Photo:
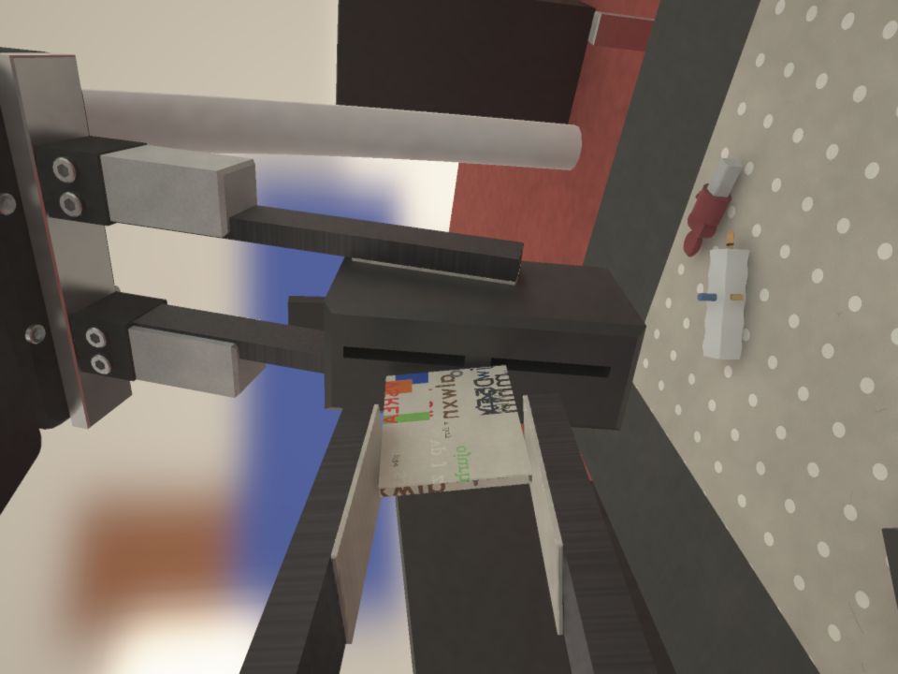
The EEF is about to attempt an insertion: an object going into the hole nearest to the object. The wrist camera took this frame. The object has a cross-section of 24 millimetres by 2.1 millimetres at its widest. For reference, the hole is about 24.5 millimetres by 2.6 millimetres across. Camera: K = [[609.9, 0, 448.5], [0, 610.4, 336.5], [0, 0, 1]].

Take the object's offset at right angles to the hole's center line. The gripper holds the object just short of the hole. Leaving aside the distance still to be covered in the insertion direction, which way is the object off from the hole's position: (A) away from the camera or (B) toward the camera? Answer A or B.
A
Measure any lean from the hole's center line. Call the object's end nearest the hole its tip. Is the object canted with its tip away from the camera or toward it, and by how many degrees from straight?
Tip toward the camera, 2.7°
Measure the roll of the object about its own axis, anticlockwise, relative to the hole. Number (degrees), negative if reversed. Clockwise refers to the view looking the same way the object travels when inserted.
9.3
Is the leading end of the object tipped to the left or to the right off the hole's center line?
Left
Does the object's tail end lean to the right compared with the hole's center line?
Yes
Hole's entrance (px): x=404, y=356
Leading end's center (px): x=446, y=374
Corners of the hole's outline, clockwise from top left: x=343, y=346, x=465, y=355, x=464, y=366, x=343, y=357
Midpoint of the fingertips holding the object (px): x=453, y=433
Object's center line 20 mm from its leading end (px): x=451, y=437
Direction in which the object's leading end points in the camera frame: [-0.05, -0.49, 0.87]
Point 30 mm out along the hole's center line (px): x=391, y=446
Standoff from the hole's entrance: 1.8 mm
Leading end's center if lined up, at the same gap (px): x=403, y=361
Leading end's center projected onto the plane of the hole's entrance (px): x=446, y=370
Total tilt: 4.2°
